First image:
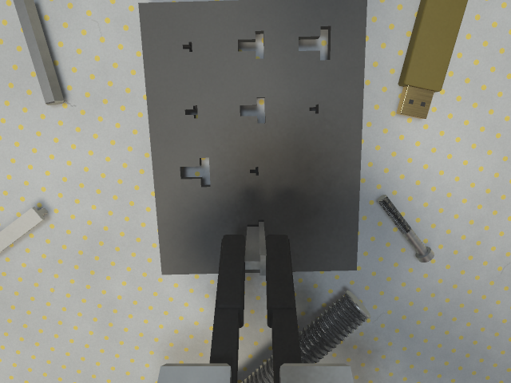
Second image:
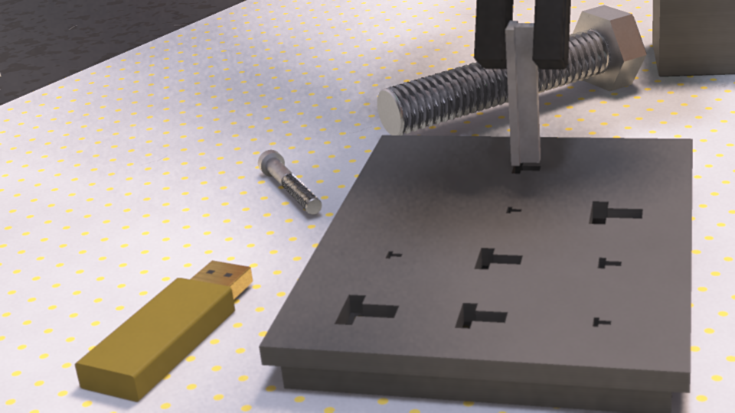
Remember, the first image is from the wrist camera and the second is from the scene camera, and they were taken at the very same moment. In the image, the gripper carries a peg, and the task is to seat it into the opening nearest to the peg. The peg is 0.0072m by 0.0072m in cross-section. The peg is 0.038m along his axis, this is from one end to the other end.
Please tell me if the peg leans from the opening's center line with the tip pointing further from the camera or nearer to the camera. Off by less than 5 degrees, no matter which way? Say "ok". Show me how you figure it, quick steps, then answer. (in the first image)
Tip at (255, 229)
30 mm back along its center line: (255, 255)
If it were straight, that would be at (255, 256)
The difference has a component of 0.3 px nearer to the camera
At about 2.68 px/mm, that's 0.3 / 2.68 = 0.1 mm
Its back end leans asin(0.1 / 30) = 0° that way
Final answer: ok
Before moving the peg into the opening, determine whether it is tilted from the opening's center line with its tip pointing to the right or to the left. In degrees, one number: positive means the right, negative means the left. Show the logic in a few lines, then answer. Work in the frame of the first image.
Tip at (255, 229)
30 mm back along its center line: (255, 255)
If it were straight, that would be at (255, 256)
The difference has a component of 0.1 px to the right
At about 2.85 px/mm, that's 0.1 / 2.85 = 0.0 mm
Its back end leans asin(0.0 / 30) = 0° that way
Final answer: 0
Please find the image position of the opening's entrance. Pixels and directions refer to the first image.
(255, 227)
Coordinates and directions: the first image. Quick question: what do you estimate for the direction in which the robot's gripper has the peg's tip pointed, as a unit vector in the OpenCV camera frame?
[0.00, -0.20, 0.98]
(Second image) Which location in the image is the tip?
(526, 160)
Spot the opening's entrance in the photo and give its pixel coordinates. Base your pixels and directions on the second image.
(526, 168)
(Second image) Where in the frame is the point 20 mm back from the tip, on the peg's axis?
(524, 91)
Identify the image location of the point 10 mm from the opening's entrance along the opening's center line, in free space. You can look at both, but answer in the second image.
(525, 134)
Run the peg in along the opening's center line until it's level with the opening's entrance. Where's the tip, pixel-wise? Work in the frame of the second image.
(526, 168)
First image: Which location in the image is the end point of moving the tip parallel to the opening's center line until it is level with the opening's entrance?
(255, 227)
